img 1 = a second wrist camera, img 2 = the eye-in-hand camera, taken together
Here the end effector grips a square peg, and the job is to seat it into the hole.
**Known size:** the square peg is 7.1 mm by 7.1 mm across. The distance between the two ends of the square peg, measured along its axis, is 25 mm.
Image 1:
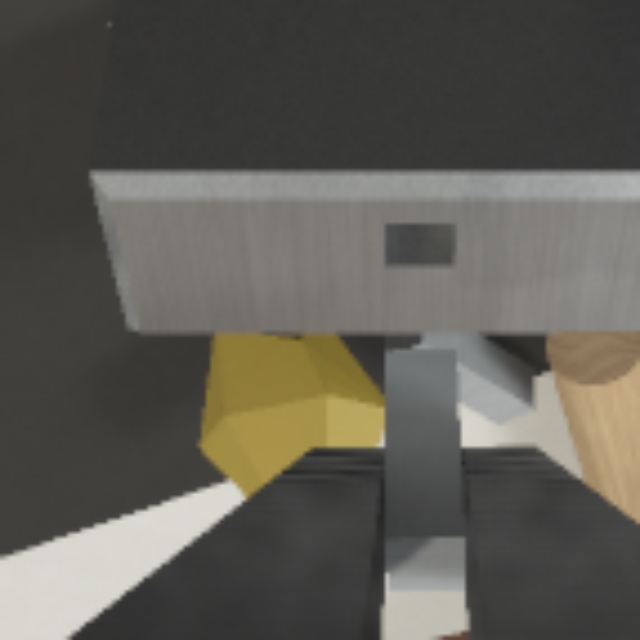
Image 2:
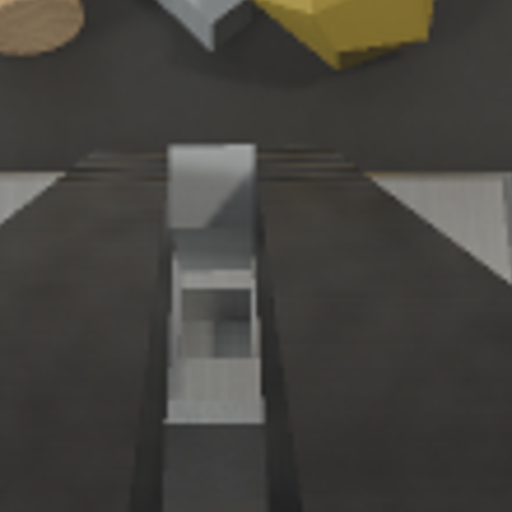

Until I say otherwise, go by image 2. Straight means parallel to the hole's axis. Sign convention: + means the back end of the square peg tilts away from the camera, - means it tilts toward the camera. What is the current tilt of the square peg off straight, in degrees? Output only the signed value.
-16

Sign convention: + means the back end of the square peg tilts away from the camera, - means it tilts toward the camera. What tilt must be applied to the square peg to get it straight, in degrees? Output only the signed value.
+16

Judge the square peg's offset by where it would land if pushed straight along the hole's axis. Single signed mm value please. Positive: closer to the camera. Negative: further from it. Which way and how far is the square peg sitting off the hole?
-3.5

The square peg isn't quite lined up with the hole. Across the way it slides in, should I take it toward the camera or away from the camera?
toward

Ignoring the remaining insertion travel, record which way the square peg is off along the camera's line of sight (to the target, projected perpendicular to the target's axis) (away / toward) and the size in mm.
Away, 3.5 mm
